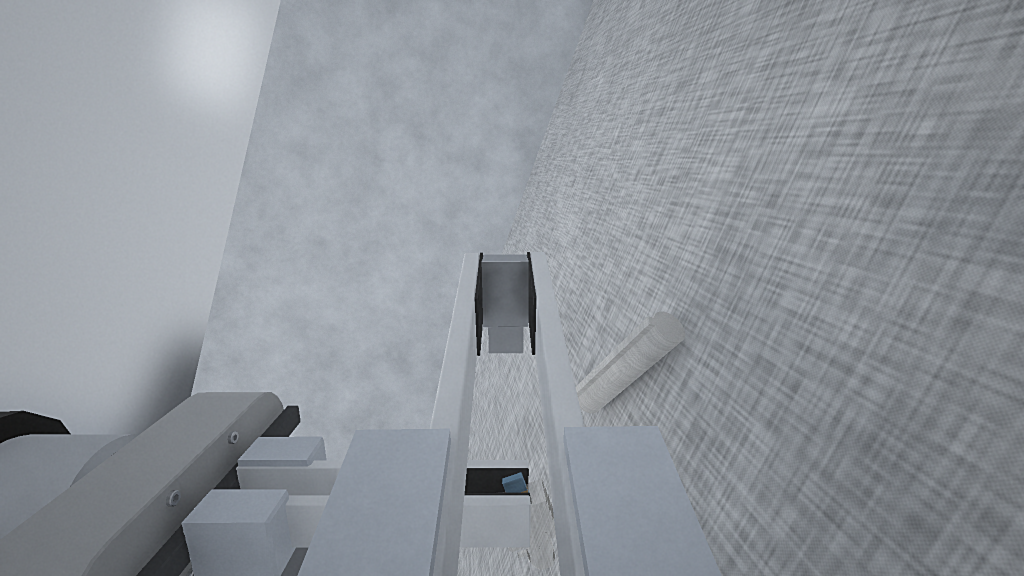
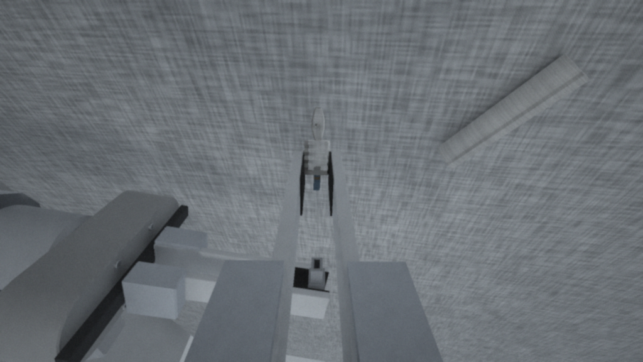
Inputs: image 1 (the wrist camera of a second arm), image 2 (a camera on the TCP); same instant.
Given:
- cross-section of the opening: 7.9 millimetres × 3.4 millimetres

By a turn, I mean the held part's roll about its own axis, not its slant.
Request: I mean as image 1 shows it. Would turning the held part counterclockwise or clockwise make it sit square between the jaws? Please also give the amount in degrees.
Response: Clockwise, 5 degrees
